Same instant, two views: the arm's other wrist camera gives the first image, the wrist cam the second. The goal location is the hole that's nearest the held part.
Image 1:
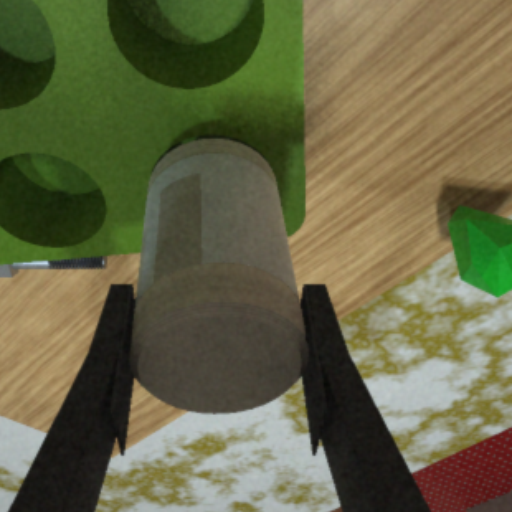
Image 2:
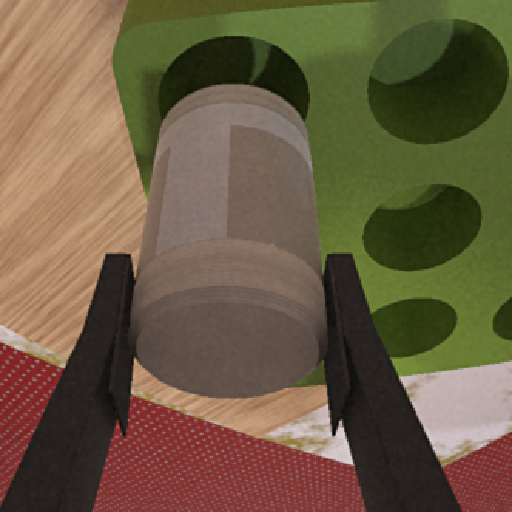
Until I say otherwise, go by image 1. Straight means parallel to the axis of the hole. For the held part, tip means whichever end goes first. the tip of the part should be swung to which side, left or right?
right
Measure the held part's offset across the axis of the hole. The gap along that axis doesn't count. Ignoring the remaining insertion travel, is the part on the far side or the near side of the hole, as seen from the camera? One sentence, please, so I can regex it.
It is on the near side.
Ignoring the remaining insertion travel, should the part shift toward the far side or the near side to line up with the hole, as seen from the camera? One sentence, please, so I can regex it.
It should shift toward the far side.
